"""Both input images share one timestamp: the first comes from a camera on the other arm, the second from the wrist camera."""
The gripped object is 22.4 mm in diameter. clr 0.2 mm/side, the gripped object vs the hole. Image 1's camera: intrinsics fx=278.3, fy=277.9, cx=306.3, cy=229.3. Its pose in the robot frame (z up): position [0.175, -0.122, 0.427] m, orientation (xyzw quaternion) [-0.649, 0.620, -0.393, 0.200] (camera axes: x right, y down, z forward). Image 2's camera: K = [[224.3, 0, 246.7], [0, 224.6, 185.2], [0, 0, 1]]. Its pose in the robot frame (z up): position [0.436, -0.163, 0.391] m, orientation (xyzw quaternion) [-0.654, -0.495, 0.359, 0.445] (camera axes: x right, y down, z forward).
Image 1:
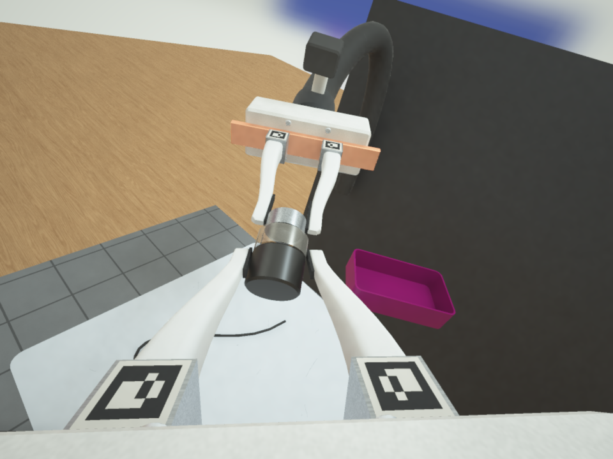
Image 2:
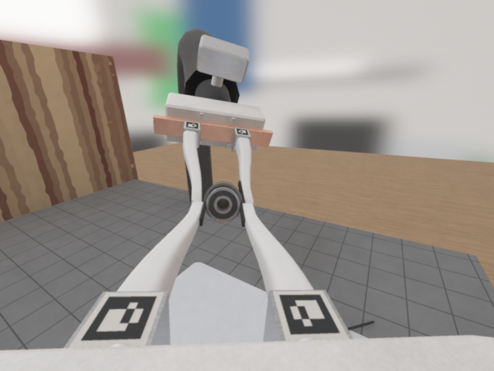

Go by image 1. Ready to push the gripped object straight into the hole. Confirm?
Yes. It's lined up and straight, so guide it straight in.
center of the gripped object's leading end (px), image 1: (284,234)
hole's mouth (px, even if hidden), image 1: (283,237)
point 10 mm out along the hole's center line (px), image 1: (286,223)
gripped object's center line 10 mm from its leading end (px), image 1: (287,219)
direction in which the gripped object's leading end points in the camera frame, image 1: [-0.13, 0.81, -0.57]
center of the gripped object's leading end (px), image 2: (223,202)
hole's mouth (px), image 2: (223,202)
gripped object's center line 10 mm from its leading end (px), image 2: (223,204)
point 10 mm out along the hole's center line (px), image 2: (223,204)
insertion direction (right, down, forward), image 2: [-0.10, -0.05, 0.99]
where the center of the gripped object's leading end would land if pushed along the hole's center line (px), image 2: (223,202)
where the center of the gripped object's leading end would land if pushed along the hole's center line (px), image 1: (283,237)
